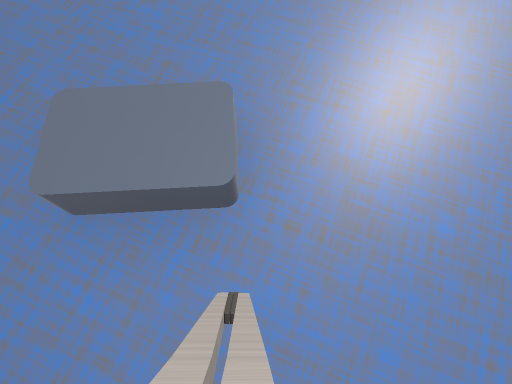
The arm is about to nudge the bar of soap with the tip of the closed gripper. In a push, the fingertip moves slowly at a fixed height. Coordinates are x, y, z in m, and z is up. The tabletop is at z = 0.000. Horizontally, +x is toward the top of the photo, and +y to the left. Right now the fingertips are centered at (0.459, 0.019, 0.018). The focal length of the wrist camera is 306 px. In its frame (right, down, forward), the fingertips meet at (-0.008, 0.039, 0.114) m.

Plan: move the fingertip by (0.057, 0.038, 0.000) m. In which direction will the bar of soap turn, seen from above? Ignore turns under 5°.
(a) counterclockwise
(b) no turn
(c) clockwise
b

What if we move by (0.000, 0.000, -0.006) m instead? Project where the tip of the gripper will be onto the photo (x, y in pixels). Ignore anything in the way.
(235, 298)

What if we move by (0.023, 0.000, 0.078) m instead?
(200, 114)

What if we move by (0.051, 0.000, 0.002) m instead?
(236, 173)

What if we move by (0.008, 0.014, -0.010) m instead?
(201, 279)
